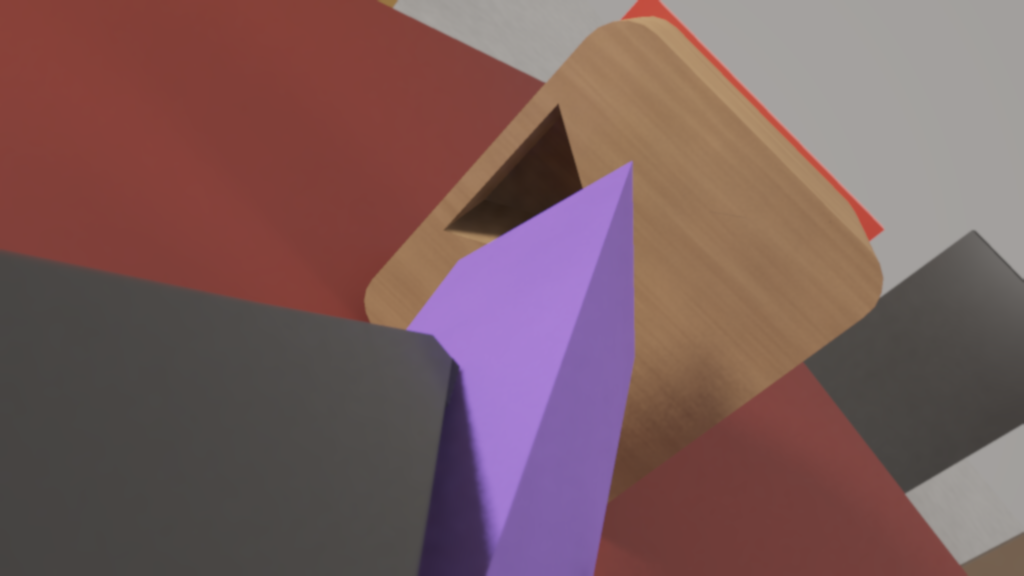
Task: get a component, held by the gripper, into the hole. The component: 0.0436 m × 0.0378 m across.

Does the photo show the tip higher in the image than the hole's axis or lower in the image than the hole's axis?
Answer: lower
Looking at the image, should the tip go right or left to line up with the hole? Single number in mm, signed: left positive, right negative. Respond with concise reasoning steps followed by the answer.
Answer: Tip at (573, 263), hole at (535, 207)
Gap along the axis ≈ 25.5 mm
Pushed straight in, it lands at (595, 230)
Its miss has a component of 61.1 px right
Scale that way ≈ 4.06 px/mm
Offset = 61.1 / 4.06 = 15.0 mm
So: 15.0
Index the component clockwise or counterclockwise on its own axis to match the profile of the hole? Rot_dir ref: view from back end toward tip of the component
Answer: counterclockwise
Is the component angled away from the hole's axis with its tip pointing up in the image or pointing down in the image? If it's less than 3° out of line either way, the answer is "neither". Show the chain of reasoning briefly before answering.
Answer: Tip at (573, 263)
50 mm back along its center line: (519, 391)
If it were straight, that would be at (503, 364)
The difference has a component of 25.2 px down in the image
At about 5.88 px/mm, that's 25.2 / 5.88 = 4.3 mm
Its back end leans asin(4.3 / 50) = 5° that way, so its tip points up in the image
So: up
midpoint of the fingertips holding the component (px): (512, 500)
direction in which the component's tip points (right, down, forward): [0.23, -0.43, 0.87]
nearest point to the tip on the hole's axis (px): (504, 236)
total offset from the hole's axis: 15.7 mm
